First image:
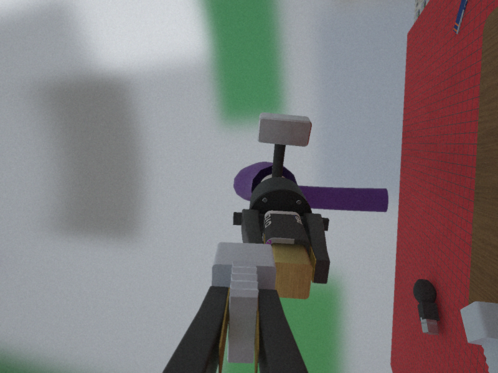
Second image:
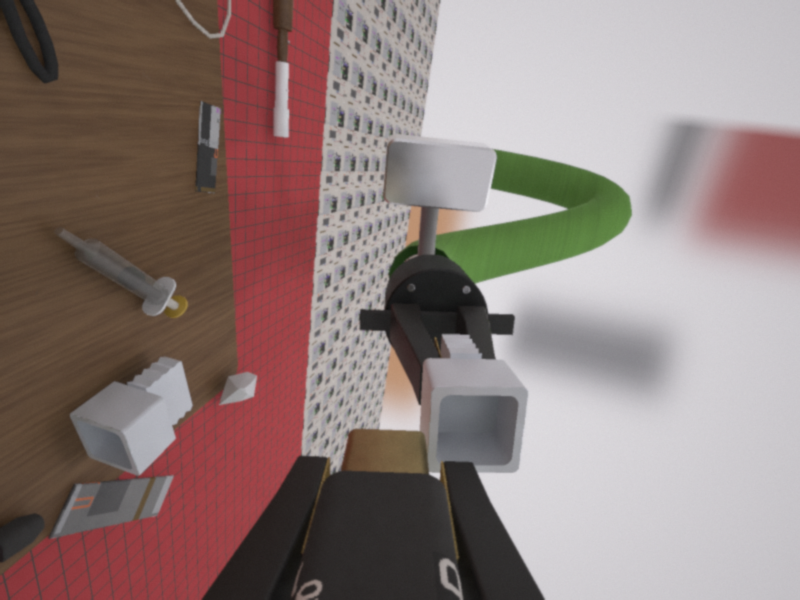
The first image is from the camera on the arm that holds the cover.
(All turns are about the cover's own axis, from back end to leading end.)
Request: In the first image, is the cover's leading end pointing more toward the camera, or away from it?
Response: away
